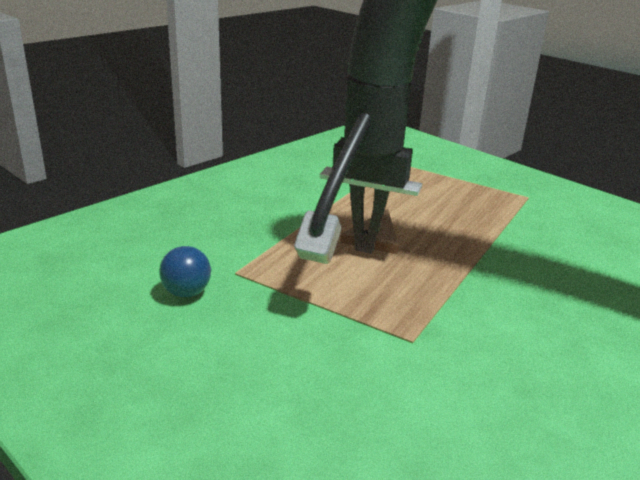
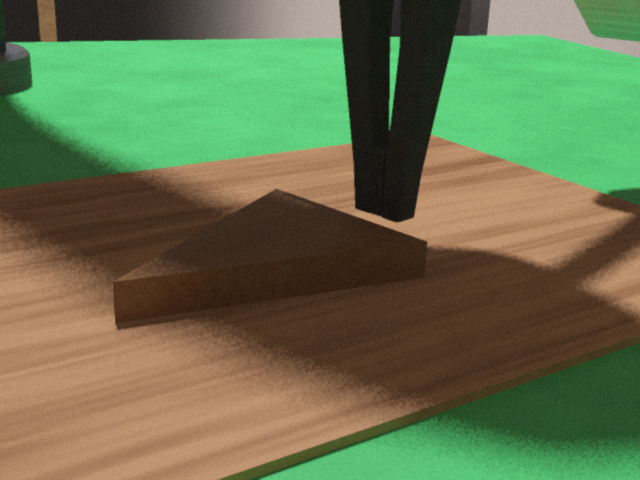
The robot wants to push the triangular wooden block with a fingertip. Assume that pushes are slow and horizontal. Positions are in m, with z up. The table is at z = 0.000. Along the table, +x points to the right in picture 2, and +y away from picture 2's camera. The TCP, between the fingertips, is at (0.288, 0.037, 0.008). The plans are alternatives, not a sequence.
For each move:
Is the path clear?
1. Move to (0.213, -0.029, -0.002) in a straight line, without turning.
No.
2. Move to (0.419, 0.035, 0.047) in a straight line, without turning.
Yes.
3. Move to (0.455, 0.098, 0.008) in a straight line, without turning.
Yes.
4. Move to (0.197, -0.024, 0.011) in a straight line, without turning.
No.
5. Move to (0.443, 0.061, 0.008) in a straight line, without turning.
Yes.
